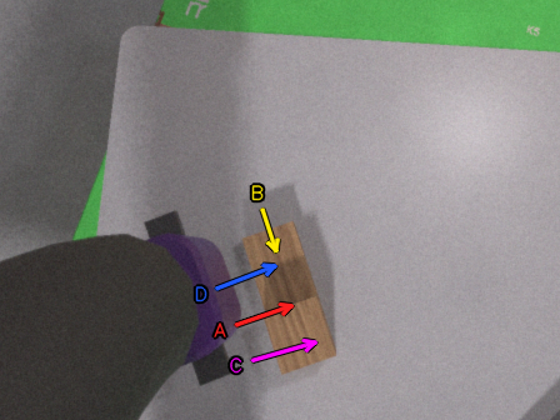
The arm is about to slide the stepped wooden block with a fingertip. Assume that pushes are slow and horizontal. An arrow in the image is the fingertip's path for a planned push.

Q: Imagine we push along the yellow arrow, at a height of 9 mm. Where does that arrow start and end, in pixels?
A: From (262, 209) to (275, 250)

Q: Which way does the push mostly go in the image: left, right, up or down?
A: down

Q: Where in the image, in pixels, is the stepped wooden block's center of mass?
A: (292, 305)

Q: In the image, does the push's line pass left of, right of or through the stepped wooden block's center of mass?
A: Through it

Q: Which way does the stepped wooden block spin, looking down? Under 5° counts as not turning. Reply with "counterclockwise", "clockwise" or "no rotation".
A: no rotation
